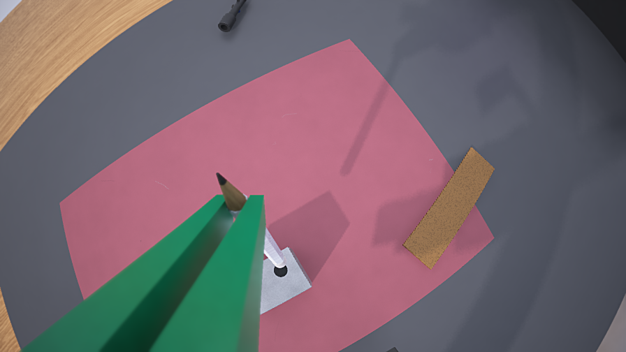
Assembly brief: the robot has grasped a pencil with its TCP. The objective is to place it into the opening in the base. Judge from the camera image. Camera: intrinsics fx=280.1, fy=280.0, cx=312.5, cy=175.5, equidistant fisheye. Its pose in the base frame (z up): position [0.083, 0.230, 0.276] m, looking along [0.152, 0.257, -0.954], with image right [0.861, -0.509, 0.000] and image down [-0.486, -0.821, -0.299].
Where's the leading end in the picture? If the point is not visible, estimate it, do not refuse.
(280, 261)
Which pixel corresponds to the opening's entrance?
(280, 270)
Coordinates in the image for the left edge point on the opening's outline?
(273, 270)
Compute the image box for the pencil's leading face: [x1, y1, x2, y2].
[275, 256, 285, 266]
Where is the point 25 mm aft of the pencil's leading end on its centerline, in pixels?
(274, 253)
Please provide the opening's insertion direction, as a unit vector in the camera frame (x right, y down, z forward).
[0.00, 0.30, 0.95]
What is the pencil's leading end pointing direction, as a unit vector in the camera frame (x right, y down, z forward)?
[0.06, 0.50, 0.86]
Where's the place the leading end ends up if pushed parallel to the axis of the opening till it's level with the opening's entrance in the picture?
(283, 261)
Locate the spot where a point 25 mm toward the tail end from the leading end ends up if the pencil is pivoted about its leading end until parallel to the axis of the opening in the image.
(276, 261)
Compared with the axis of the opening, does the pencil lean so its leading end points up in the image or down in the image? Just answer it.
down
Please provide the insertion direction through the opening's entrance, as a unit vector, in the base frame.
[0.00, 0.00, -1.00]
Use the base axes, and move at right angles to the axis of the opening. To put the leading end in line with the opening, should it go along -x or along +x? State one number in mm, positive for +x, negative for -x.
-5.5
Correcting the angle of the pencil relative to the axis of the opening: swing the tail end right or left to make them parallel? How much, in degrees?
3 degrees right
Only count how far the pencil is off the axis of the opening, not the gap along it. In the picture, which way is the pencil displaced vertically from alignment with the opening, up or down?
Up
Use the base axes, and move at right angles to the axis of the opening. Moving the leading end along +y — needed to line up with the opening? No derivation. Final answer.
no
